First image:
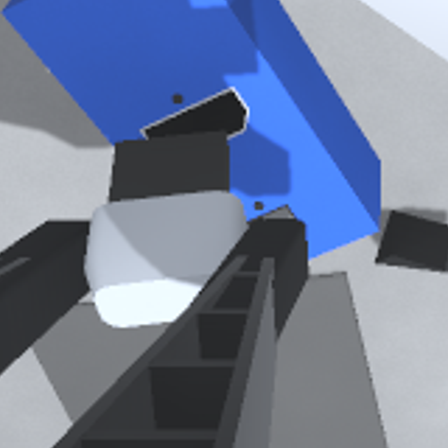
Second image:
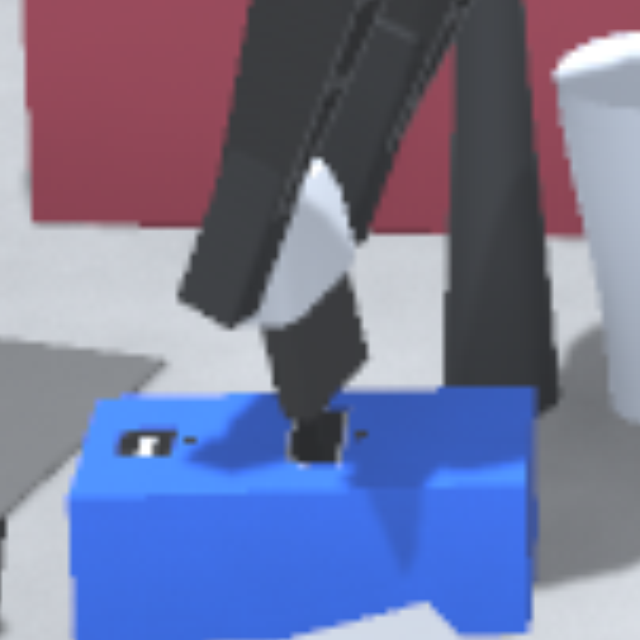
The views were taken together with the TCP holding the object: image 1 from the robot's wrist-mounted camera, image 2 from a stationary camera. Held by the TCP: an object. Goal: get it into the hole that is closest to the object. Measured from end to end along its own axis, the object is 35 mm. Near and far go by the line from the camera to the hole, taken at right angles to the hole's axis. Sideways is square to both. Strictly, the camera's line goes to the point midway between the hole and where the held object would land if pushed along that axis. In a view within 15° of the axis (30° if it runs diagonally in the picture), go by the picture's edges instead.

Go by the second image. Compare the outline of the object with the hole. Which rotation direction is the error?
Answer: Clockwise

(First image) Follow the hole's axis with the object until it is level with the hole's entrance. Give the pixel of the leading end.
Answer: (181,131)

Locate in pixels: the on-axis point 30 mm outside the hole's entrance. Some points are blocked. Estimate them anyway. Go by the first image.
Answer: (169,227)

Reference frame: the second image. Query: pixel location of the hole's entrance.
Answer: (317,437)

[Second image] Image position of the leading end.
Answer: (321,389)

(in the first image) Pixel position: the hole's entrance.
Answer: (199,127)

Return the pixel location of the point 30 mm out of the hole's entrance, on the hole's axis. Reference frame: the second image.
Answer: (310,258)

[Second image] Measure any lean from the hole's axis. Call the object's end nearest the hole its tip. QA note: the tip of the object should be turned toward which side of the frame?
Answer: Left

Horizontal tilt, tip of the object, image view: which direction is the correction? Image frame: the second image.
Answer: Left

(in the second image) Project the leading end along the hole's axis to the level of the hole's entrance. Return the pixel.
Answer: (322,427)

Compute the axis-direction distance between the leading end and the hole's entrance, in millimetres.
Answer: 6 mm

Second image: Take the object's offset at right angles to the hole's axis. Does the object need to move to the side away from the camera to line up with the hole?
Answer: No

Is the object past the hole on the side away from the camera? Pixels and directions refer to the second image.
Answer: Yes

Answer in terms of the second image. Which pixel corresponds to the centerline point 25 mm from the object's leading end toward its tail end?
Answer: (286,246)

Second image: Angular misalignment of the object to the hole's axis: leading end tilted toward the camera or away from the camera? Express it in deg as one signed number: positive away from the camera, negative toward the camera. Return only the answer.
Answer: 1.3

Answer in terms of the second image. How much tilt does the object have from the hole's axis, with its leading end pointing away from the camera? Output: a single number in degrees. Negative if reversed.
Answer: 1.3

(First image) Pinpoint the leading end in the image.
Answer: (175,151)

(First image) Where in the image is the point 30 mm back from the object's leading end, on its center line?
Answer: (167,277)

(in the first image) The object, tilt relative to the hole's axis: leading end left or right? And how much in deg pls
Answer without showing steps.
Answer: Left, 9.1 deg

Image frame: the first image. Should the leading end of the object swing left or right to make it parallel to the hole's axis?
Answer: Right
